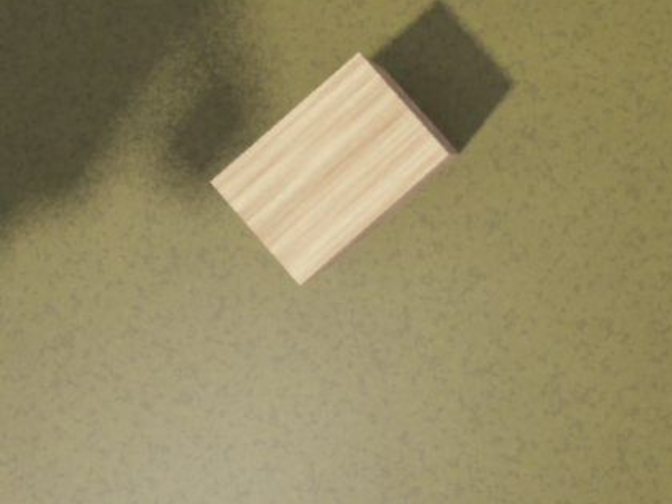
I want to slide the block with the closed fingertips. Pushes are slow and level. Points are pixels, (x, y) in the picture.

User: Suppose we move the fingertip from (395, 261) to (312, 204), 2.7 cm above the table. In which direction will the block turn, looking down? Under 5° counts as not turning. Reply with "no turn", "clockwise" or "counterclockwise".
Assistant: clockwise
